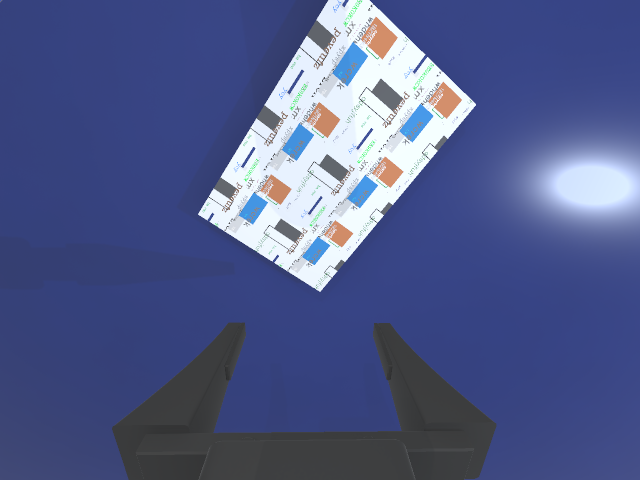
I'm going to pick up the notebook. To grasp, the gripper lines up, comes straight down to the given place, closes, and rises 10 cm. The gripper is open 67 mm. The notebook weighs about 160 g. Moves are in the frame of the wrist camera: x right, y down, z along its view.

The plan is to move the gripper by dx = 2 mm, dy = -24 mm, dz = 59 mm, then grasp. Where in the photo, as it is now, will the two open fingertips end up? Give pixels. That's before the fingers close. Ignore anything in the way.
(270, 269) and (360, 270)

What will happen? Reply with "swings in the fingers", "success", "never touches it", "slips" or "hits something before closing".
slips

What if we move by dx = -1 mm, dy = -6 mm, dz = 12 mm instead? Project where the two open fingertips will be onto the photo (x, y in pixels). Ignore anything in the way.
(249, 310) and (367, 310)

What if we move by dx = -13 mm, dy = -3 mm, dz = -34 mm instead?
(189, 347) and (357, 347)

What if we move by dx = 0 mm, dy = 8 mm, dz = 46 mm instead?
(263, 318) and (360, 318)

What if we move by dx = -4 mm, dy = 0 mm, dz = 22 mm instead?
(248, 316) and (359, 317)
